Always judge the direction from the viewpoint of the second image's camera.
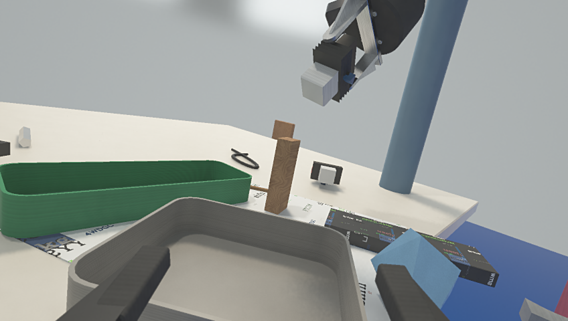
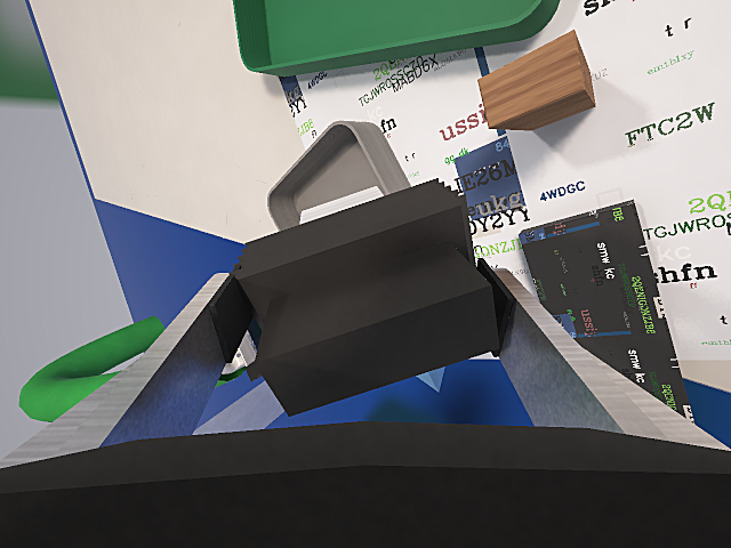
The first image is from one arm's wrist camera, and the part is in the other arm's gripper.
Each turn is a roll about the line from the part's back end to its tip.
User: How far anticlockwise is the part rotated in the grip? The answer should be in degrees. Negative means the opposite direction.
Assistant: 16
